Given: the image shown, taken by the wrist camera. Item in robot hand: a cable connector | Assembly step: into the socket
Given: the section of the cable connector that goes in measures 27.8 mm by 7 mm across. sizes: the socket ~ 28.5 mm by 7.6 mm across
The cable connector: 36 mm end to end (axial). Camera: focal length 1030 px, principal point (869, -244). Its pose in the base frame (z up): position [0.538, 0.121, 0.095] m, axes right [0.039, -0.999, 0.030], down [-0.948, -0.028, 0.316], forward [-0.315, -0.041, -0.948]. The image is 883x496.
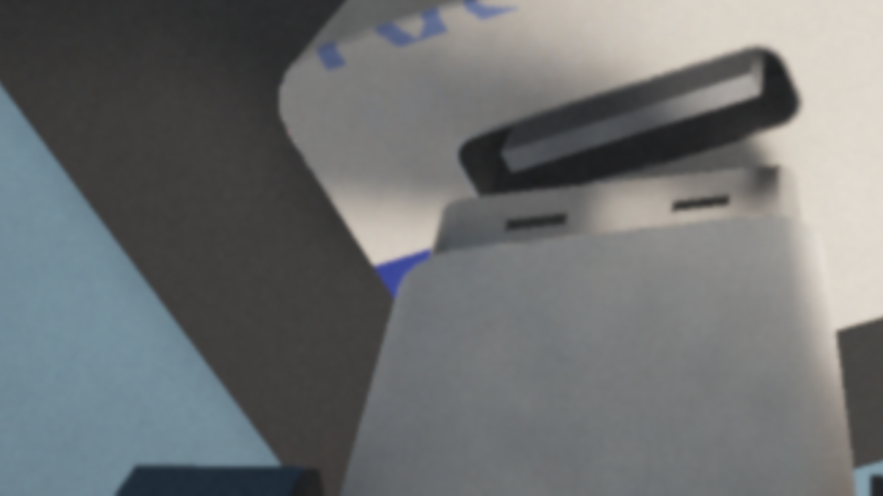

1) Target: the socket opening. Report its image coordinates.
(627, 130)
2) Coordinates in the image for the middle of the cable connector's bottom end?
(625, 210)
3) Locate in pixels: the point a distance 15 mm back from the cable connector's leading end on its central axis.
(613, 392)
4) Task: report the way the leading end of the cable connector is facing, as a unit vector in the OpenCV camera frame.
[-0.16, -0.43, 0.89]
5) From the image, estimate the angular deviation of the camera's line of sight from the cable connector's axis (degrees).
49
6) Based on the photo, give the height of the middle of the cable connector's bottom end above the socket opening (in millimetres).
3.2
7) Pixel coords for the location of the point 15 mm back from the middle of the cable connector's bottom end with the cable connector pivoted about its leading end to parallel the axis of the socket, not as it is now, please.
(581, 374)
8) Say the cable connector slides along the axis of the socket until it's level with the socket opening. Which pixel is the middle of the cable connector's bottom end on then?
(632, 181)
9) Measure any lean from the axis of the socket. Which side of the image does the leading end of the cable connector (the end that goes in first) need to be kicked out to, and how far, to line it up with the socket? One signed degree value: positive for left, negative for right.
-9°
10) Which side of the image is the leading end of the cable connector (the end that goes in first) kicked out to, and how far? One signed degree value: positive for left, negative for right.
9°
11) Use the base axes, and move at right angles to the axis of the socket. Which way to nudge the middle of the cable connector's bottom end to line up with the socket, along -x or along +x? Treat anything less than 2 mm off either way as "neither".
+x
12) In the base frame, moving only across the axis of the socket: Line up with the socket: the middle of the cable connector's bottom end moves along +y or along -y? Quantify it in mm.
0.2 mm +y
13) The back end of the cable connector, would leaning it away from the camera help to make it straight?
No
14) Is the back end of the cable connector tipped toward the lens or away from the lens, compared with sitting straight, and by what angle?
Away from the lens, 5°
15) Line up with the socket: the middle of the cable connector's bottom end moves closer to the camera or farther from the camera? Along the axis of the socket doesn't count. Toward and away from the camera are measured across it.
closer
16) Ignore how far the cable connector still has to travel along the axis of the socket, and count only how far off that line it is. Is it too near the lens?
No
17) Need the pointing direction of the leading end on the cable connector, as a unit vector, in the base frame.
[0.13, 0.13, -0.98]
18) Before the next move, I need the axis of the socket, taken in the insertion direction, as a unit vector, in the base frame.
[0.00, 0.00, -1.00]
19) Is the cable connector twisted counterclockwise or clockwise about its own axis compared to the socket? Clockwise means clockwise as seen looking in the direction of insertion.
clockwise
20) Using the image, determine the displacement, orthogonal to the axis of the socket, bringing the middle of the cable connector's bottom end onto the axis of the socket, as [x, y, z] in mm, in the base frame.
[5.2, 0.2, 0.0]
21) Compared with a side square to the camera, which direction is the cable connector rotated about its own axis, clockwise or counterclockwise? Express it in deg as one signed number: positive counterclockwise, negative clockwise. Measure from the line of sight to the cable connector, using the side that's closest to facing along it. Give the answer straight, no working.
+7
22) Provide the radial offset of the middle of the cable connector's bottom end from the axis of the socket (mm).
5.2
